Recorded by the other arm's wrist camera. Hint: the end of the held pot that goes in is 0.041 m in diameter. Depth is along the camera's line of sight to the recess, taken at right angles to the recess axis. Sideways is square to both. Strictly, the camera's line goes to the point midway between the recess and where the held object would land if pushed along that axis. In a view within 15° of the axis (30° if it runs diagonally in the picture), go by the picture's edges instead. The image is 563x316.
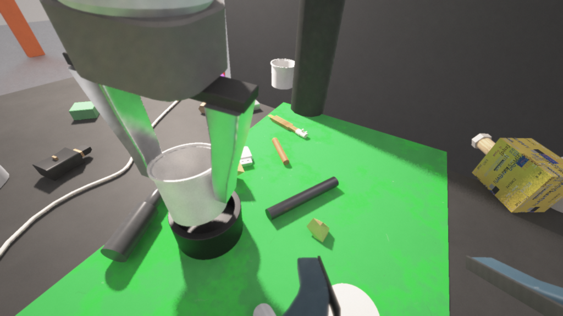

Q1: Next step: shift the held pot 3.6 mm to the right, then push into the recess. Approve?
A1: No. Tilt the held pot's tail end 9.6° nearer to the camera, pivoting on its leading end. Then make that move, and push it straight in.

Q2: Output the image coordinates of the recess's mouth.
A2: (205, 207)

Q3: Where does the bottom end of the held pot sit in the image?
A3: (199, 205)

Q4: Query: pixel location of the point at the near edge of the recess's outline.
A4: (211, 231)

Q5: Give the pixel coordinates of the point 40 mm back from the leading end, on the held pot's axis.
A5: (186, 160)

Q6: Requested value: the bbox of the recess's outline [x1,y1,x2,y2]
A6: [174, 186, 235, 233]

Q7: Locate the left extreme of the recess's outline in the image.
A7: (174, 217)

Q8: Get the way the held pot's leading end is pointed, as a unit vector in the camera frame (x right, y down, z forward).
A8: [0.04, 0.85, 0.53]

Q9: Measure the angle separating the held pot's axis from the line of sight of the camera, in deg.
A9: 50.4°

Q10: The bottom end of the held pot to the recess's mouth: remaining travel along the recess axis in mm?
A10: 5.5 mm

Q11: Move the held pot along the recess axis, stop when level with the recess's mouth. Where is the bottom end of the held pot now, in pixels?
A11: (200, 209)
